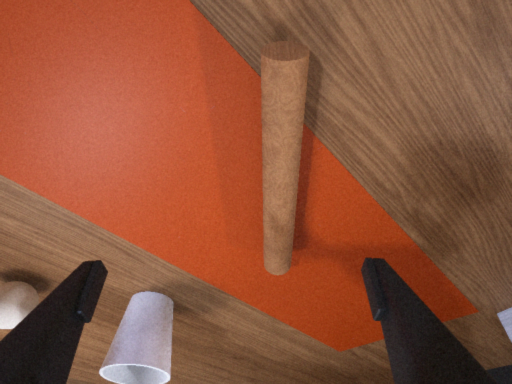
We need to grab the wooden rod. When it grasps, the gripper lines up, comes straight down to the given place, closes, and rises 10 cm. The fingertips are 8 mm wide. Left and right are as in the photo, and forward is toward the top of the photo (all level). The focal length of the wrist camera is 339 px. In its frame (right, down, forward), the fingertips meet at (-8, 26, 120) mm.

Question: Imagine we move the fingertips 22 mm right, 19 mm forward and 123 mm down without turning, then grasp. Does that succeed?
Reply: Yes.

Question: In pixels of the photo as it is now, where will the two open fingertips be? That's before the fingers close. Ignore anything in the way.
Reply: (200, 62) and (360, 59)

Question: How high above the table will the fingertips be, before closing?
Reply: 12 mm

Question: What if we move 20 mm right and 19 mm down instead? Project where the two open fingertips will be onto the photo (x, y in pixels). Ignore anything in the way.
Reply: (171, 223) and (403, 221)

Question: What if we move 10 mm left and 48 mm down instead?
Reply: (117, 174) and (317, 172)

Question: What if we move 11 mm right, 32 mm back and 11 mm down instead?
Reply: (159, 284) and (365, 282)

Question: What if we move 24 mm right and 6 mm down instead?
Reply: (176, 252) and (425, 250)
